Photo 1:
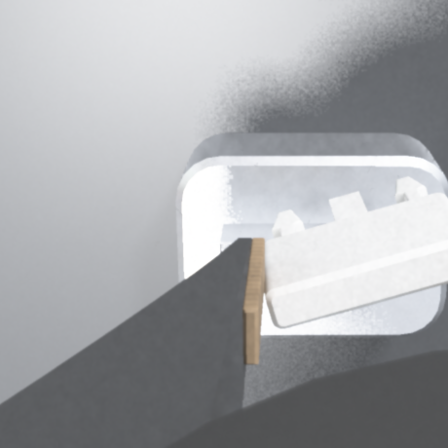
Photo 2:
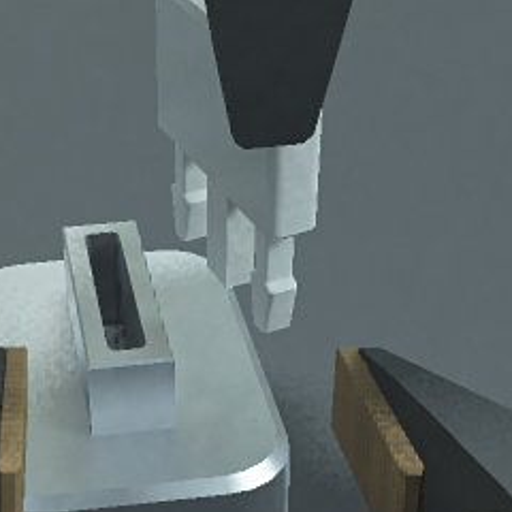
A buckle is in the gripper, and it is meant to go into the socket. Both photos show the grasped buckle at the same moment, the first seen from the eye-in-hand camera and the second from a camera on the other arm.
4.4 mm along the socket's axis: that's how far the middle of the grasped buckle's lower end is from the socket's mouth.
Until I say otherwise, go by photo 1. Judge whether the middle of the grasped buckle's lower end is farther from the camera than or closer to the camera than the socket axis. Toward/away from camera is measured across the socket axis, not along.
closer
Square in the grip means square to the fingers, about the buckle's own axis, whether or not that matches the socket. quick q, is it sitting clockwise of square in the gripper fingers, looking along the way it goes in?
no
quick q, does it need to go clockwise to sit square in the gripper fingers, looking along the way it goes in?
yes
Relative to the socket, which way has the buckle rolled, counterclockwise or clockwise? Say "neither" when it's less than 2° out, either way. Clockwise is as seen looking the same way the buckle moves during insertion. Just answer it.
counterclockwise
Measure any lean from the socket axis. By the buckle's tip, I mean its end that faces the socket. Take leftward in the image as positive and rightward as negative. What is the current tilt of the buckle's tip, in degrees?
3°
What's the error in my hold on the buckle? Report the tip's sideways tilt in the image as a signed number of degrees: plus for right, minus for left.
-3°
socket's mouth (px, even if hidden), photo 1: [310, 268]
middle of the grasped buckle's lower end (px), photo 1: [346, 204]
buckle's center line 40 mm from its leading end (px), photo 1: [376, 284]
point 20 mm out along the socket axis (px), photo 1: [313, 310]
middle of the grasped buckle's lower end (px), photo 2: [229, 276]
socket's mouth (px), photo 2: [113, 287]
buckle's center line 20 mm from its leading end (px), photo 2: [231, 154]
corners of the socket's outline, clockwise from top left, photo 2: [83, 234], [118, 231], [147, 347], [108, 351]
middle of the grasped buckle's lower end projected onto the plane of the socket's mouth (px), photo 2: [229, 301]
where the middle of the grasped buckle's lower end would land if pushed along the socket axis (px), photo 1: [344, 197]
